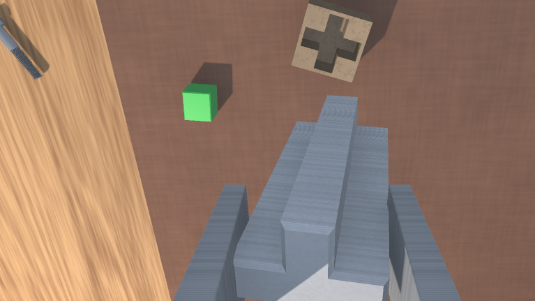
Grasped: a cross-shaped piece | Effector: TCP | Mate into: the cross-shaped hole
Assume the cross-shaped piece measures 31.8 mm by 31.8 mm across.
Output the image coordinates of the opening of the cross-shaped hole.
[330, 44]
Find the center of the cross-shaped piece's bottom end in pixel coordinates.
[341, 136]
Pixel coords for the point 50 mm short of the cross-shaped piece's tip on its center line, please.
[320, 232]
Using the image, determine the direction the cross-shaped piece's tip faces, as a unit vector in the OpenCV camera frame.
[0.16, -0.37, 0.91]
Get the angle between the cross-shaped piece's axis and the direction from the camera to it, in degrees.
28°
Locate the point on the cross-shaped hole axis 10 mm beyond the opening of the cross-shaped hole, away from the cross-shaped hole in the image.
[330, 49]
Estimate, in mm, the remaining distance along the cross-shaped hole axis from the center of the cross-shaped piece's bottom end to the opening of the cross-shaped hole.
90.6 mm
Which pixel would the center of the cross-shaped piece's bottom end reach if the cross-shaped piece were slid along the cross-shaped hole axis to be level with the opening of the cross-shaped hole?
[337, 60]
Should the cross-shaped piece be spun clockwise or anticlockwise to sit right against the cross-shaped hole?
clockwise
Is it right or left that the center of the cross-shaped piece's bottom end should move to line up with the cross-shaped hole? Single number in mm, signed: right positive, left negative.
-3.8
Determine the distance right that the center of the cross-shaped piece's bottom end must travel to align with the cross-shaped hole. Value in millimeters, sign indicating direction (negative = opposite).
-3.8
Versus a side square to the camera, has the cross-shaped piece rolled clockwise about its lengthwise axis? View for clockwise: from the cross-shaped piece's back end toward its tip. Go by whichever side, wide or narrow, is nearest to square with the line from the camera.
no
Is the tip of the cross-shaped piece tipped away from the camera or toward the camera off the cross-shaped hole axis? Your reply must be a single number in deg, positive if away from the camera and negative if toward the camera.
1
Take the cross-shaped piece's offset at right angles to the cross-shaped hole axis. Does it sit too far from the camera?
Yes.
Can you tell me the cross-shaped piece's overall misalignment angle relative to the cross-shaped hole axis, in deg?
7°
